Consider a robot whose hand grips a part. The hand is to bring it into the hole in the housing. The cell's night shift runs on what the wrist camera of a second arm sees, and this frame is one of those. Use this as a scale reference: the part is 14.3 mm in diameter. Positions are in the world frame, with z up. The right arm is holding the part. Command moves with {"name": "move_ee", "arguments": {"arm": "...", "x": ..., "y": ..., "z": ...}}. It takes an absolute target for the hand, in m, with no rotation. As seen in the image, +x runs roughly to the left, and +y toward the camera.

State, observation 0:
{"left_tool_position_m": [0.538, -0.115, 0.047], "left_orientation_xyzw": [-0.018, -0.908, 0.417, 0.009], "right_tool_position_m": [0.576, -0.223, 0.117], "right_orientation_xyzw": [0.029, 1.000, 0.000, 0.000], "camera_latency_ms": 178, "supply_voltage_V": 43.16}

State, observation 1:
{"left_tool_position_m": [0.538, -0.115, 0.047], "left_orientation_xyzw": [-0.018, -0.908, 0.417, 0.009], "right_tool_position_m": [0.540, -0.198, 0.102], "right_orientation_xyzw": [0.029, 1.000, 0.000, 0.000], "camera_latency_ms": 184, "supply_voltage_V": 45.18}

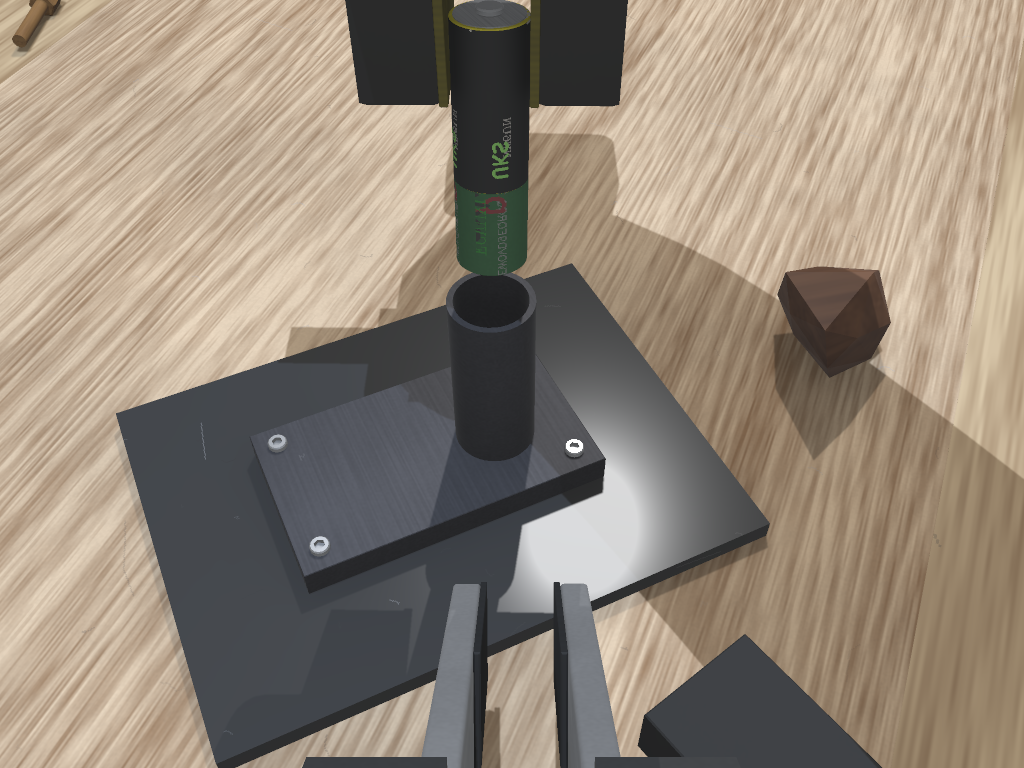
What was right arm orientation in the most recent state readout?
[0.029, 1.000, 0.000, 0.000]
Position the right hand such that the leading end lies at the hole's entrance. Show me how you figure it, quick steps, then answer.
Now at [0.540, -0.198, 0.102]
Move by [0.000, 0.002, -0.010]
x: 0.540 + 0.000 = 0.540
y: -0.198 + 0.002 = -0.196
z: 0.102 - 0.010 = 0.092
So: {"name": "move_ee", "arguments": {"arm": "right", "x": 0.540, "y": -0.196, "z": 0.092}}
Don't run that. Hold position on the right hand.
{"name": "move_ee", "arguments": {"arm": "right", "x": 0.540, "y": -0.198, "z": 0.102}}
